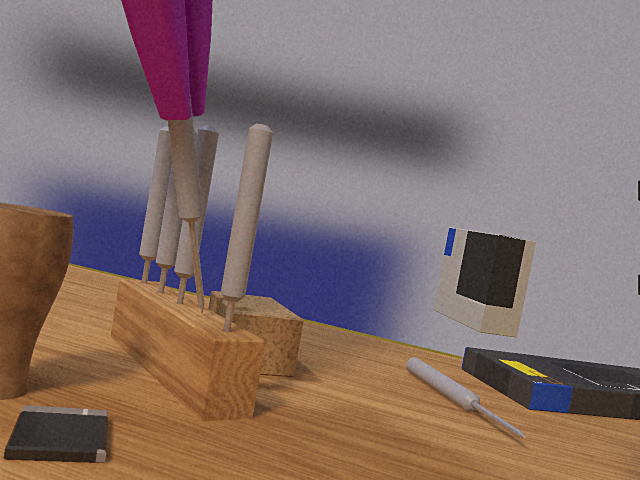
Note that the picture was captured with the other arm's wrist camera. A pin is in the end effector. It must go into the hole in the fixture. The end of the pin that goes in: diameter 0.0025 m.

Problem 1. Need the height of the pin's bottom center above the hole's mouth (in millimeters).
1.3 mm
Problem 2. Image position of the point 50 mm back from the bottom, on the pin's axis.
[187, 181]
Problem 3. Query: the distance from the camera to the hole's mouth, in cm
23.8 cm
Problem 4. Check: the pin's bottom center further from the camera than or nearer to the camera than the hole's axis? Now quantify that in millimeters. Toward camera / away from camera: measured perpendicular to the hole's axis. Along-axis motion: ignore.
nearer, 0.1 mm
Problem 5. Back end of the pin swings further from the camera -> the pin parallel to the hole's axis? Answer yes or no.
yes
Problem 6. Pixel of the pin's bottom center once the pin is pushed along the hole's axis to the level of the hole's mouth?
[201, 316]
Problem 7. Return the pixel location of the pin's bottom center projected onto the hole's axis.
[201, 312]
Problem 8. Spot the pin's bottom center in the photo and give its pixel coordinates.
[202, 312]
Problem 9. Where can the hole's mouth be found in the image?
[201, 316]
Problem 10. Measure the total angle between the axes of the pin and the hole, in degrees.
19°
